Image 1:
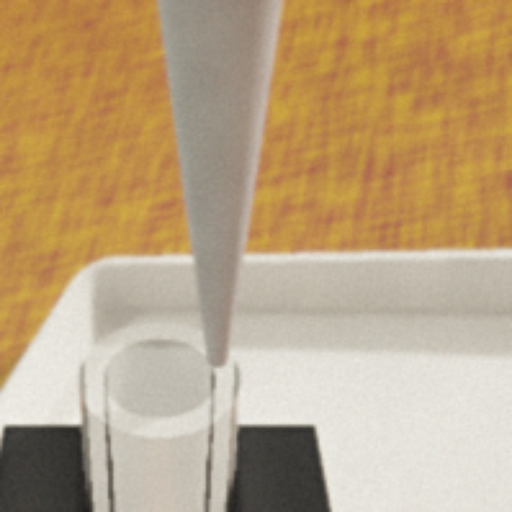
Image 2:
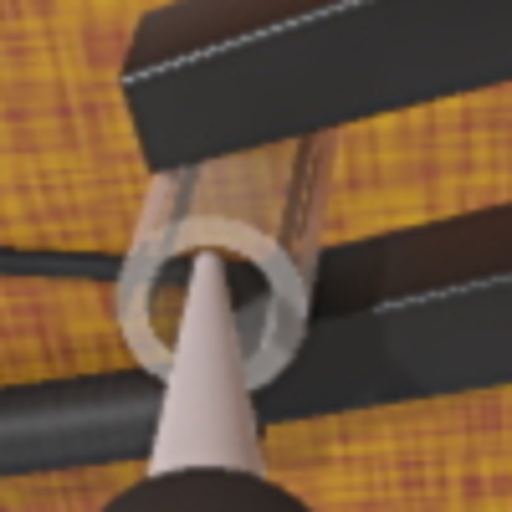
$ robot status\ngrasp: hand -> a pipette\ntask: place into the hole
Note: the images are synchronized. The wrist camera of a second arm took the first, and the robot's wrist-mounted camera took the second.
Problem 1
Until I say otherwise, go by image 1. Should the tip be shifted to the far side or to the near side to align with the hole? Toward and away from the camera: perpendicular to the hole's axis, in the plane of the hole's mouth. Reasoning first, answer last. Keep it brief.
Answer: Image 1: tip at (217, 359), hole at (159, 377)
Image 2: tip at (208, 264), hole at (211, 308)
Let g be the gap along the axis, d the offset away from image 1's camera, and s the offset to the right in image 1
s ≈ 4.7 mm
In image 1 it looks 1.5 mm out along the axis: 0.71 g + 0.7 d - 0.02 s = 1.5
In image 2 it looks -0.9 mm across the axis (right is positive): -0.88 d - 0.48 s = -0.9
Solving: g = 3.8 mm, d = -1.5 mm
So: far side

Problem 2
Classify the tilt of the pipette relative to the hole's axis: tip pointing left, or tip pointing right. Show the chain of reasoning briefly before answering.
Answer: Tip at (217, 359)
30 mm back along its center line: (219, 41)
If it were straight, that would be at (233, 12)
The difference has a component of 14.1 px left
At about 16.07 px/mm, that's 14.1 / 16.07 = 0.9 mm
Its rear end leans asin(0.9 / 30) = 2° that way, so its tip points right
So: right

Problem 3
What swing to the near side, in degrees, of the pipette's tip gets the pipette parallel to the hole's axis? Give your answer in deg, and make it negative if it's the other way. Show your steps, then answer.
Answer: Tip at (217, 359)
30 mm back along its center line: (219, 41)
If it were straight, that would be at (233, 12)
The difference has a component of 26.9 px to the near side
At about 8.65 px/mm, that's 26.9 / 8.65 = 3.1 mm
Its rear end leans asin(3.1 / 30) = 6° that way, so its tip points to the far side
So: 6

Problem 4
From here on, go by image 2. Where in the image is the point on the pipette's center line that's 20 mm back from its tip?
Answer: (207, 398)

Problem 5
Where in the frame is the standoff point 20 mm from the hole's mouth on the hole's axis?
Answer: (178, 440)

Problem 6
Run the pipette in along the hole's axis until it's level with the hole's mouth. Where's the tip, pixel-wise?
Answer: (214, 242)

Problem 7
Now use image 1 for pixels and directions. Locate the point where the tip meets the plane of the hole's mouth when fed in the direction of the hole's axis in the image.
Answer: (215, 391)
